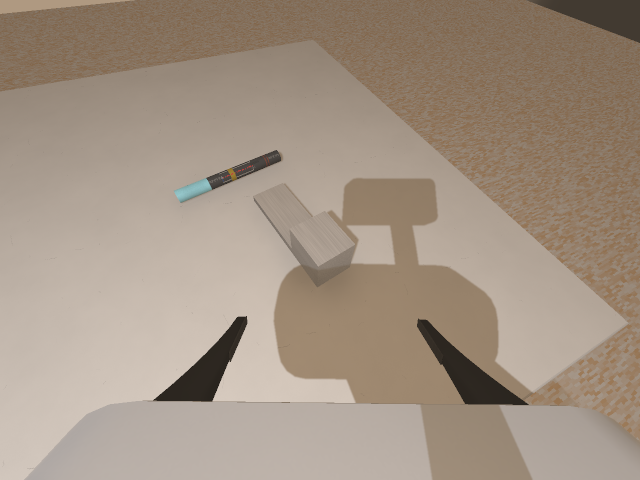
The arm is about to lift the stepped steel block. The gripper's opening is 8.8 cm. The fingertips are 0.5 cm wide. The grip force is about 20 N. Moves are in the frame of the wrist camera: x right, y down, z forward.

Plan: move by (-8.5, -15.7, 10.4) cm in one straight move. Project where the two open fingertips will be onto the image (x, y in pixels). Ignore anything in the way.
(183, 111) and (281, 114)

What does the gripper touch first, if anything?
Nothing
